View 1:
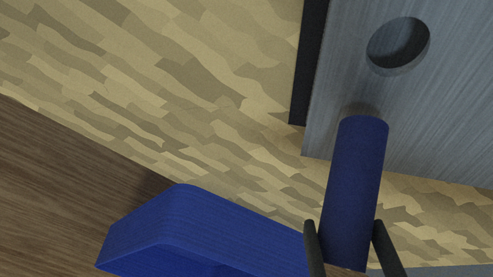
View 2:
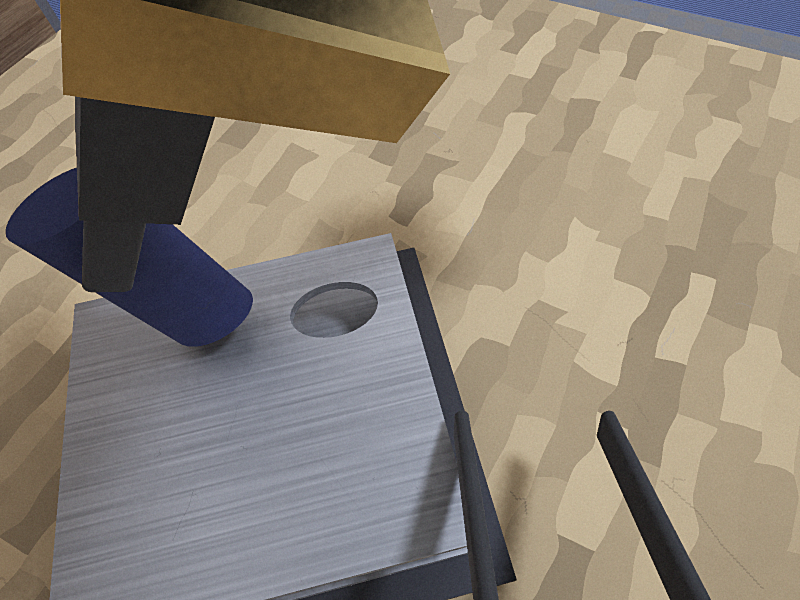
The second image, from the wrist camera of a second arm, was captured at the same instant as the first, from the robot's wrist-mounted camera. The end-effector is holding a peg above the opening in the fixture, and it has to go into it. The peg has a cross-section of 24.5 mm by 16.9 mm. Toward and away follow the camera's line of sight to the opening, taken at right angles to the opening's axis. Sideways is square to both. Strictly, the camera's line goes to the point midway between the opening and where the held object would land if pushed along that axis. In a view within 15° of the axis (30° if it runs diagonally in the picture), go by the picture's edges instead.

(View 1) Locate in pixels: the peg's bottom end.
(363, 127)
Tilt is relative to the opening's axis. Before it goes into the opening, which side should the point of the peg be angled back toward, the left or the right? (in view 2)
It should be angled back toward the left.
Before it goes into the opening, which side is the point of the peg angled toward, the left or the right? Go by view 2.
It's angled toward the right.
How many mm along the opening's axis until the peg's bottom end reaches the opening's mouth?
7.9 mm
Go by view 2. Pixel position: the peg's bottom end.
(212, 314)
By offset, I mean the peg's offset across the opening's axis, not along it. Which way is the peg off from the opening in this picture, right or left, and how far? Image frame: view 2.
Left, 29.3 mm
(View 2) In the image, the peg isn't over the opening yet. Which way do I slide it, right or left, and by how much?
Right, 29.3 mm
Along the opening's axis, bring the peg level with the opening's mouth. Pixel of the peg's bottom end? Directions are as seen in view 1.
(364, 109)
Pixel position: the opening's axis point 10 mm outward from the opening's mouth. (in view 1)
(396, 74)
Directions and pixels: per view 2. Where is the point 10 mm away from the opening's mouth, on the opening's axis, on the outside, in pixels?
(327, 290)
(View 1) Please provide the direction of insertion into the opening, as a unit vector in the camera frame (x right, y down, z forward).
[0.21, -0.84, 0.51]
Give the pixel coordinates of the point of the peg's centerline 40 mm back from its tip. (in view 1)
(342, 240)
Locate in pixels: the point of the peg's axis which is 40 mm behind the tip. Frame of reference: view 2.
(92, 228)
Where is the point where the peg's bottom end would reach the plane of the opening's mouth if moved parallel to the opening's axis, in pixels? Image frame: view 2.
(222, 328)
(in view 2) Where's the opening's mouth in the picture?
(334, 309)
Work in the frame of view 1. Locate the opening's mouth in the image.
(396, 49)
